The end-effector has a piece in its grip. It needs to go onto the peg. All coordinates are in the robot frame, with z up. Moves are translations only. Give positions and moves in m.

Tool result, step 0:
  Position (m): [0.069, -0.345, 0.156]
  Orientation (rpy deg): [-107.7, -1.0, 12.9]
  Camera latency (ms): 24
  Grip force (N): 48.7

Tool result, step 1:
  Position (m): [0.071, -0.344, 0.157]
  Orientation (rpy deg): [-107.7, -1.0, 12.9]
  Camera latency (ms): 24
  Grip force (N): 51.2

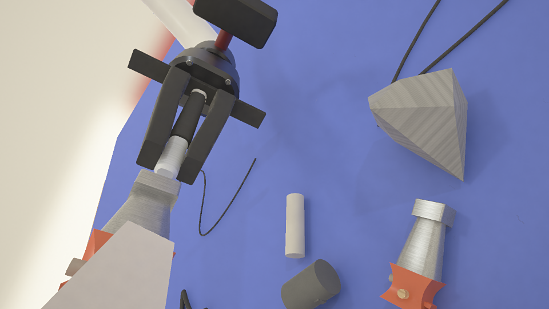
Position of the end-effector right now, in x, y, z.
[0.071, -0.344, 0.157]
